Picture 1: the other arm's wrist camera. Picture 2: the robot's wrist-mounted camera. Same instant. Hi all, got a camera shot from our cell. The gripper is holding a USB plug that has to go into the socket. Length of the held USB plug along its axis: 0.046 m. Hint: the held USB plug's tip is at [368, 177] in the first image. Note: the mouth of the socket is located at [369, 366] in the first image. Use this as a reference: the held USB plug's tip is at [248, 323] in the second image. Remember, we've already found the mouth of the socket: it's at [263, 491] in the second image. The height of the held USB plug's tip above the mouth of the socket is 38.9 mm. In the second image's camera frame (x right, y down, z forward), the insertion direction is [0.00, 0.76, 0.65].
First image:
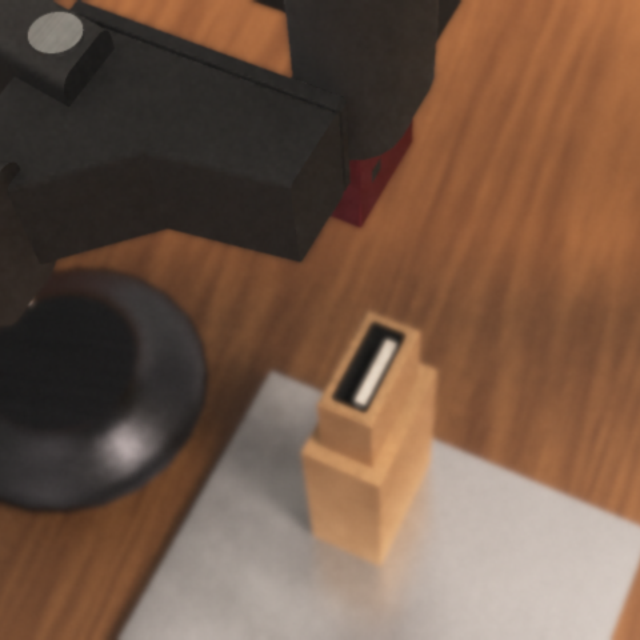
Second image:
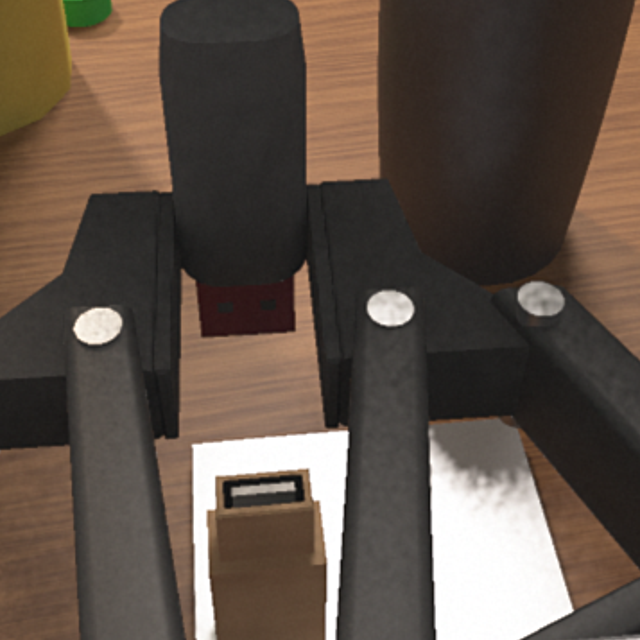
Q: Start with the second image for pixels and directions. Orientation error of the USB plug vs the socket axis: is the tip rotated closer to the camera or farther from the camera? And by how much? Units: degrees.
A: 0°

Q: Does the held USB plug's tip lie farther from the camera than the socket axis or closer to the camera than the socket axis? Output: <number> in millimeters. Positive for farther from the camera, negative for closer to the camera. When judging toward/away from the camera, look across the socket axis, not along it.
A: 0.0
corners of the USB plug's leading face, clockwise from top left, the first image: [374, 126], [414, 141], [361, 230], [320, 214]
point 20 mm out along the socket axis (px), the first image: [367, 283]
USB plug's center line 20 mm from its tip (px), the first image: [365, 37]
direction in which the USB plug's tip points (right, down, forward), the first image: [0.03, 0.50, 0.86]
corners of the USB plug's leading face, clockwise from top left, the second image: [201, 312], [293, 307], [295, 333], [201, 339]
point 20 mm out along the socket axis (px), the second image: [259, 411]
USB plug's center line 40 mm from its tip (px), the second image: [232, 65]
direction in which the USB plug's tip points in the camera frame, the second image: [0.00, 0.76, 0.65]
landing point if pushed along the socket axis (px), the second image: [258, 491]
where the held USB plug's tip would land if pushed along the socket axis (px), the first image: [371, 360]
